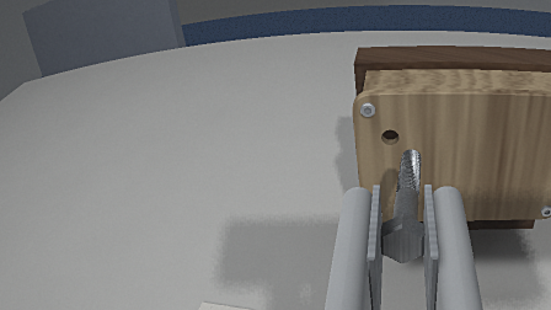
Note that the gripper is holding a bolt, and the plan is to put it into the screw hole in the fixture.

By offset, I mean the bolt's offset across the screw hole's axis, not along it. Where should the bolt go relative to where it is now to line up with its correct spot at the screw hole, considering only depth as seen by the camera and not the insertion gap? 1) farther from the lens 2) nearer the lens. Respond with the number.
1
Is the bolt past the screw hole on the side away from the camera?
No
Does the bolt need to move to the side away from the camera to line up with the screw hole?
Yes
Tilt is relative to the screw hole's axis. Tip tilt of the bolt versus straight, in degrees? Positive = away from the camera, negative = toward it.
+7°
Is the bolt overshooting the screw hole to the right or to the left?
right
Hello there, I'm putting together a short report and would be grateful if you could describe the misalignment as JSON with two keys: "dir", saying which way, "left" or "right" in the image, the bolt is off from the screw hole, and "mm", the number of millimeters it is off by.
{"dir": "right", "mm": 6.8}
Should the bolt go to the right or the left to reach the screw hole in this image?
The left
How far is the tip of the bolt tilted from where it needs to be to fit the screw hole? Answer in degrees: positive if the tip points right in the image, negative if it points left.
+4°
